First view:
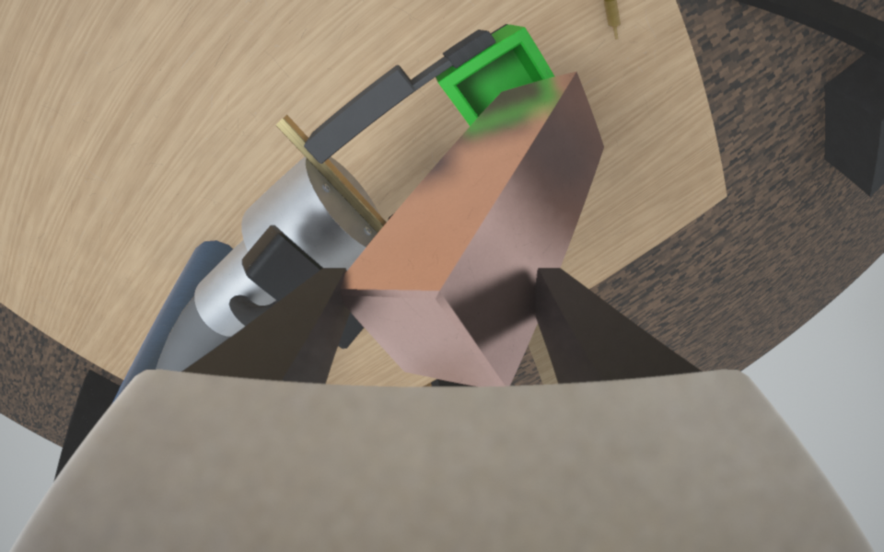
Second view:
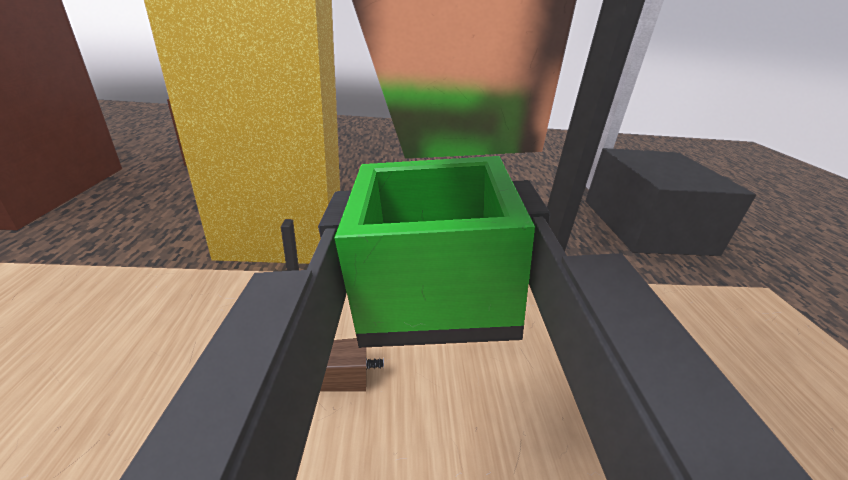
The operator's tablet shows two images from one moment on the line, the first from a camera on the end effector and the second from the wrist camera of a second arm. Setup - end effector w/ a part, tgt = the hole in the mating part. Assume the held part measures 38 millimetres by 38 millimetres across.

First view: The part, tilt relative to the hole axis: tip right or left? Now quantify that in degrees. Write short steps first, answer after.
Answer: Tip at [554, 116]
50 mm back along its center line: [519, 174]
If it were straight, that would be at [598, 154]
The difference has a component of 66.9 px left
At about 2.55 px/mm, that's 66.9 / 2.55 = 26.2 mm
Its back end leans asin(26.2 / 50) = 32° that way, so its tip points right
=> Right, 32 degrees
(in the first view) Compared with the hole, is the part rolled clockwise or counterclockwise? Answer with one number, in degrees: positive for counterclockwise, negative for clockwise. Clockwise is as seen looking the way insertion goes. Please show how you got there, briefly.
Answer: Across its tip, its midline runs from [539, 82] to [567, 149]
Matched to the hole, that would run from [535, 84] to [570, 148]
So it's rolled about 7° clockwise
=> -7
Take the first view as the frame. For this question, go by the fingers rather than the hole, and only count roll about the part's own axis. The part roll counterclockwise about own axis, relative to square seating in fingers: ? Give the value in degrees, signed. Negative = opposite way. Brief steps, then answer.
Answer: Across its tip, its midline runs from [539, 82] to [567, 149]
Square in the fingers, that would run from [560, 83] to [547, 147]
So it's rolled about 32° counterclockwise
=> 32
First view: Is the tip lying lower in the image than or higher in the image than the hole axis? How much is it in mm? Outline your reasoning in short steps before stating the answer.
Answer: Tip at [554, 116], hole at [509, 95]
Gap along the axis ≈ 22.0 mm
Pushed straight in, it lands at [539, 105]
Its miss has a component of 9.2 px down in the image
Scale that way ≈ 1.89 px/mm
Offset = 9.2 / 1.89 = 4.9 mm
=> Lower, 4.9 mm
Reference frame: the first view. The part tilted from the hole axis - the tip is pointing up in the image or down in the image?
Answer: Up
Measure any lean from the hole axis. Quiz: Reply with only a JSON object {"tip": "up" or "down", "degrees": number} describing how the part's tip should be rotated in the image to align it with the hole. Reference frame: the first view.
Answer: {"tip": "down", "degrees": 14}
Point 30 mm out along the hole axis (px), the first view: [525, 109]
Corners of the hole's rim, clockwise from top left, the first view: [455, 85], [521, 43], [558, 106], [497, 144]
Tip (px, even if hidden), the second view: [471, 104]
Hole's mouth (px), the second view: [431, 188]
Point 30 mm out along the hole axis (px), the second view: [425, 86]
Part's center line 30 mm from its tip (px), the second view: [467, 12]
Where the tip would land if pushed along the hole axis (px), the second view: [471, 173]
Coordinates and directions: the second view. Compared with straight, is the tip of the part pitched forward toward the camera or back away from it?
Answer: The tip is pitched back away from the camera.
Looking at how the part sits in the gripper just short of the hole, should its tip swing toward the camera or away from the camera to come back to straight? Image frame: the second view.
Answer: Its tip should swing 35° toward the camera.
